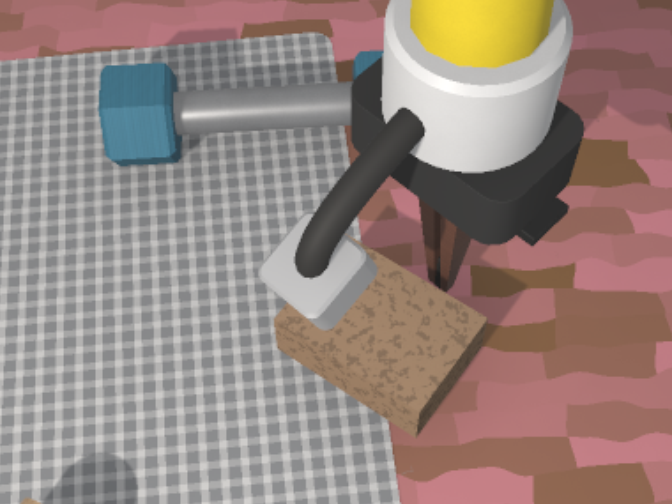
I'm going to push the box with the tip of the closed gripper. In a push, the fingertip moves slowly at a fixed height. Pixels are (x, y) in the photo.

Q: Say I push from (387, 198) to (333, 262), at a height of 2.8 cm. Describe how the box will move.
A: It slides, and turns counterclockwise by about 15° (seen from above).
